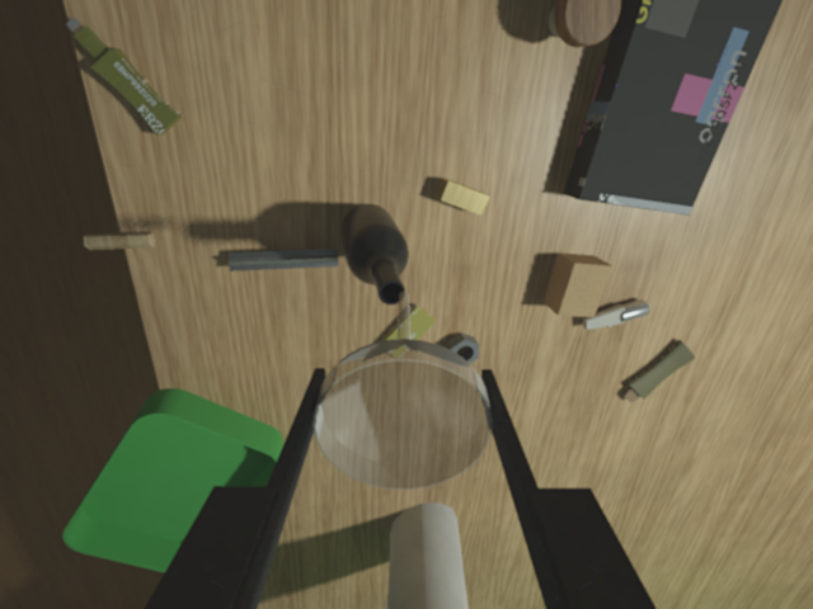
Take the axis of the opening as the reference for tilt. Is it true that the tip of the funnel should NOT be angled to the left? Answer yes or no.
no
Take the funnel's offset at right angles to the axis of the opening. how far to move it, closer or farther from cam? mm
farther, 3.4 mm
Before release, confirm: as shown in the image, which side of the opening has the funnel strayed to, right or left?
Right
